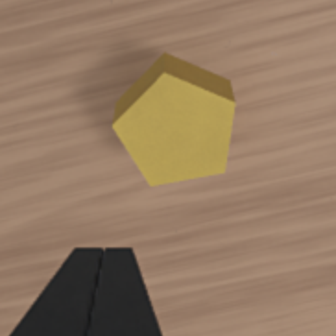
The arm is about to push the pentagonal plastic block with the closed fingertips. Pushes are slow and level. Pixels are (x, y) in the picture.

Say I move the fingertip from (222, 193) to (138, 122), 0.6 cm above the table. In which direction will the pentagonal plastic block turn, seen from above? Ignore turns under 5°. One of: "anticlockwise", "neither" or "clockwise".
clockwise
